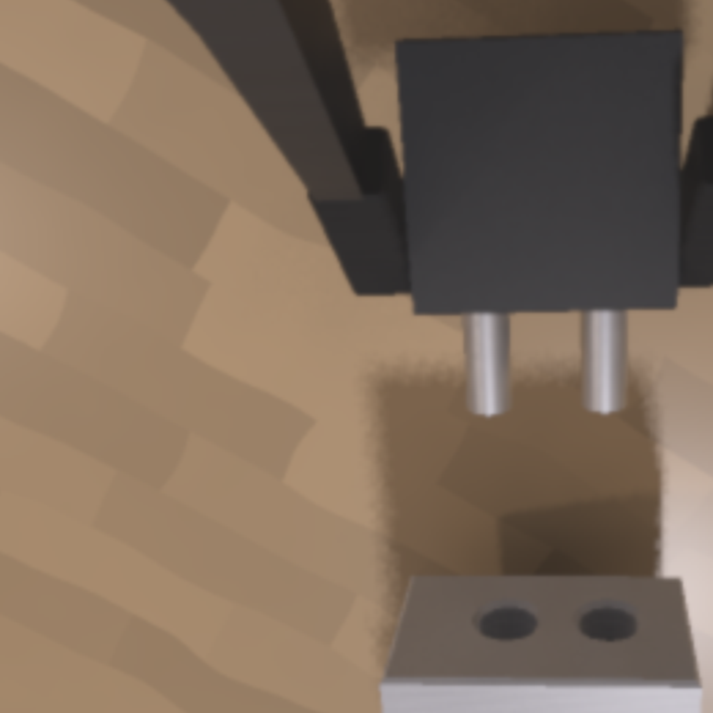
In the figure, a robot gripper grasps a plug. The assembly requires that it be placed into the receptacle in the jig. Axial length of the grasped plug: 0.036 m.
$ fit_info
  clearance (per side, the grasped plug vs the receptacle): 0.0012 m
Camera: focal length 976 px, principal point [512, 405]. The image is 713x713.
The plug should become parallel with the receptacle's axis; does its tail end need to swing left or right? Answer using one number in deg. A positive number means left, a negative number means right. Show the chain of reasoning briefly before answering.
Leading end at [546, 405]
30 mm back along its center line: [540, 107]
If it were straight, that would be at [540, 108]
The difference has a component of 0.1 px right
At about 10.67 px/mm, that's 0.1 / 10.67 = 0.0 mm
Its tail end leans asin(0.0 / 30) = 0° that way
So: 0

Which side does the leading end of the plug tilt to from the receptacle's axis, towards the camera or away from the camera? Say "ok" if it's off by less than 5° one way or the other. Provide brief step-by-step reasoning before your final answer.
If it were straight, the plug would be seen about 68° from end-on
It's seen about 70° from end-on
Its tail end leans 70 - 68 = 2° away from the camera, so its leading end points towards the camera
So: ok

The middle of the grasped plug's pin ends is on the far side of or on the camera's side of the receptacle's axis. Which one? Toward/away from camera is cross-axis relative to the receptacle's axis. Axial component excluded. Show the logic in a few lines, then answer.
Leading end at [546, 405], receptacle at [558, 619]
Gap along the axis ≈ 29.1 mm
Pushed straight in, it lands at [552, 637]
Its miss has a component of 18.2 px towards the camera
Scale that way ≈ 5.01 px/mm
Offset = 18.2 / 5.01 = 3.6 mm
So: camera's side

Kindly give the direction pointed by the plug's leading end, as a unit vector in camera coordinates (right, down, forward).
[0.03, 0.94, 0.34]

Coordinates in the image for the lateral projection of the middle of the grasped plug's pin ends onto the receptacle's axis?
[553, 392]

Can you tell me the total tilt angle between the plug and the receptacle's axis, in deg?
2°
